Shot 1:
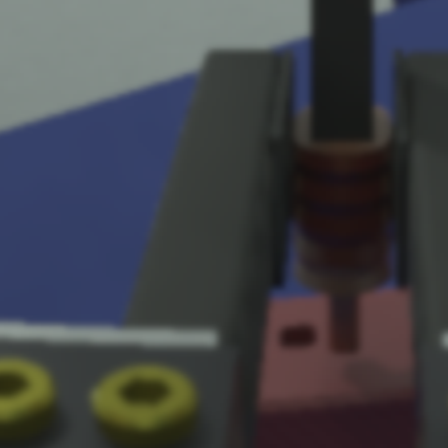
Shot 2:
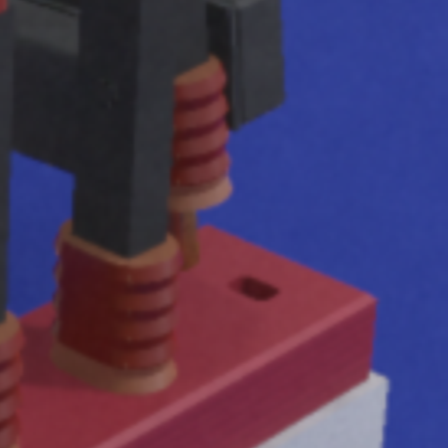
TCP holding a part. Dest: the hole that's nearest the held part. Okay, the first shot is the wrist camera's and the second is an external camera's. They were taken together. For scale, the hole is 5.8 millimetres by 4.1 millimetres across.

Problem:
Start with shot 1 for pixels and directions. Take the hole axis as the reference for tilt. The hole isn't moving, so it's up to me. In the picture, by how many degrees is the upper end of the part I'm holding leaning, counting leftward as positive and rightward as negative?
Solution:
-4°
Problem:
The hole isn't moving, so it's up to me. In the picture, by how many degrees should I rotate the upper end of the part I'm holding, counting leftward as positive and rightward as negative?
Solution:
4°
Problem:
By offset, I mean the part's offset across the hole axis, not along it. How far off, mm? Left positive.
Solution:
-4.9 mm
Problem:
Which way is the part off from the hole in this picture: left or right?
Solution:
right
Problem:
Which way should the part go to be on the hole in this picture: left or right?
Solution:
left
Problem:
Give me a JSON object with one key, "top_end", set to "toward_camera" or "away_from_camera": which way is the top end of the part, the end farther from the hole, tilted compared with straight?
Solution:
{"top_end": "toward_camera"}
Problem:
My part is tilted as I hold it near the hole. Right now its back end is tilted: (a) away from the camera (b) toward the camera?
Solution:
b
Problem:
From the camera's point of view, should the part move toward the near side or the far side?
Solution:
Toward the far side.
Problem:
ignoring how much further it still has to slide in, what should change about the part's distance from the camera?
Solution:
make it farther
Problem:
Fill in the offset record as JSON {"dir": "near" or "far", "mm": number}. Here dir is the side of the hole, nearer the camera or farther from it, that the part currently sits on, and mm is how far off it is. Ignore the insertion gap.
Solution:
{"dir": "near", "mm": 7.4}
